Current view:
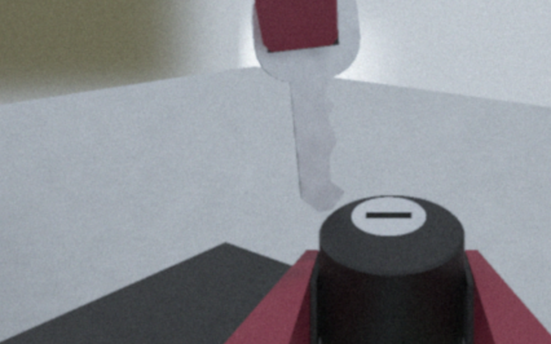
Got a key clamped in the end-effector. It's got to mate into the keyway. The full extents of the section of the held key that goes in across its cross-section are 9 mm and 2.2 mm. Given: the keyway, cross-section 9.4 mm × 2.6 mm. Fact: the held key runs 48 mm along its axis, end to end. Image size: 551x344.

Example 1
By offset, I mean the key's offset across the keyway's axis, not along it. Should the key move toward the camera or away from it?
toward
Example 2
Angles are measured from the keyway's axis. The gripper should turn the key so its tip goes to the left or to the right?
So the tip goes to the left.
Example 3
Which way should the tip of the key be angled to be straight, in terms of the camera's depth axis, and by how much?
Away from the camera, 15°
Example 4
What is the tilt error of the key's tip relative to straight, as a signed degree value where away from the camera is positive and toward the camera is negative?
-15°
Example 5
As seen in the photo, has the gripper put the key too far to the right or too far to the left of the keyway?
It has put it too far to the left.
